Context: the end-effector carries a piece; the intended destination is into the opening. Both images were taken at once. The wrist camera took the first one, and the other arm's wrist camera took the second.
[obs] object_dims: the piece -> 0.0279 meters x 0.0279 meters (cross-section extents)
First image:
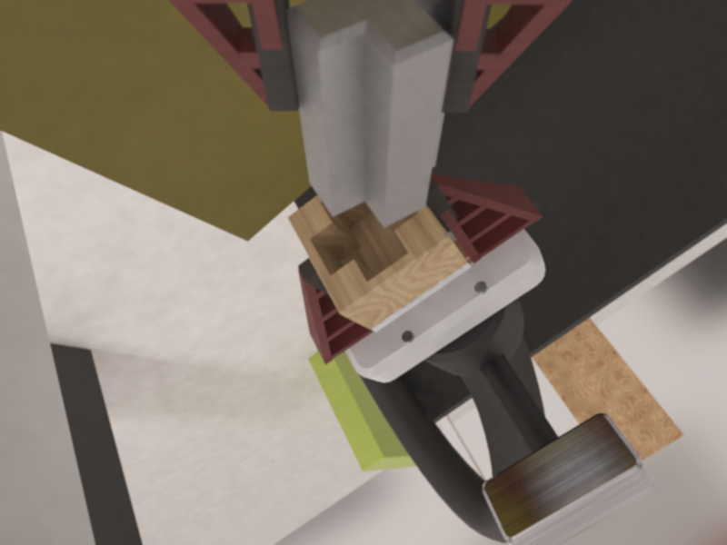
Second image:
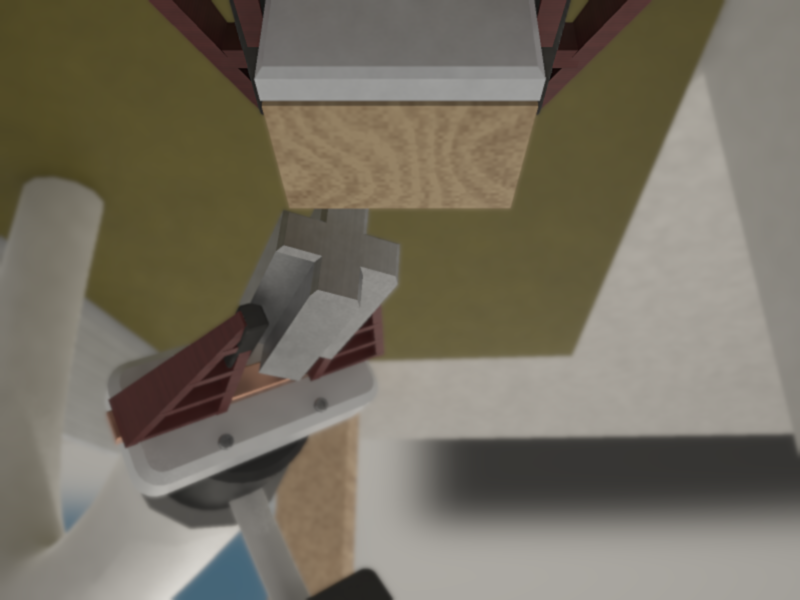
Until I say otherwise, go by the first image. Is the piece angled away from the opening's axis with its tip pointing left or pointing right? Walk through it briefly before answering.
Tip at [372, 177]
30 mm back along its center line: [374, 81]
If it were straight, that would be at [316, 111]
The difference has a component of 54.5 px right
At about 4.93 px/mm, that's 54.5 / 4.93 = 11.1 mm
Its back end leans asin(11.1 / 30) = 22° that way, so its tip points left
Answer: left

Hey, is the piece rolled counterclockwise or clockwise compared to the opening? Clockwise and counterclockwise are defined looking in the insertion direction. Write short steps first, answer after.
Across its tip, its midline runs from [325, 200] to [417, 155]
Matched to the opening, that would run from [324, 198] to [419, 157]
So it's rolled about 3° counterclockwise
Answer: counterclockwise

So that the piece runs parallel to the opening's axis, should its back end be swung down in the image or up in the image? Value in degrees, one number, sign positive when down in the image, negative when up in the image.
10

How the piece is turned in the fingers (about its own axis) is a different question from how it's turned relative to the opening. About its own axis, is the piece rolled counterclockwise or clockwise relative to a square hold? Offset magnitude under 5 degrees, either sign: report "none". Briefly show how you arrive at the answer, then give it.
Across its tip, its midline runs from [325, 200] to [417, 155]
Square in the fingers, that would run from [319, 177] to [426, 177]
So it's rolled about 31° counterclockwise
Answer: counterclockwise
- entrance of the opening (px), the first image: [362, 226]
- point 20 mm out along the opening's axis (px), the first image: [333, 200]
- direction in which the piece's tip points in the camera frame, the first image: [0.00, 0.46, 0.89]
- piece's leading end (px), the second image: [343, 244]
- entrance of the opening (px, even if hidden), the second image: [400, 125]
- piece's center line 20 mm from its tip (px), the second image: [315, 286]
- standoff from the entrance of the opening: 28.9 mm
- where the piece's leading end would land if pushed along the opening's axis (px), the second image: [330, 158]
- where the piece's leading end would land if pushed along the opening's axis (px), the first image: [409, 220]

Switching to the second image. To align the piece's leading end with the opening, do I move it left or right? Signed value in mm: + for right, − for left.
13.0

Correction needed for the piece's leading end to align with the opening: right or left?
right
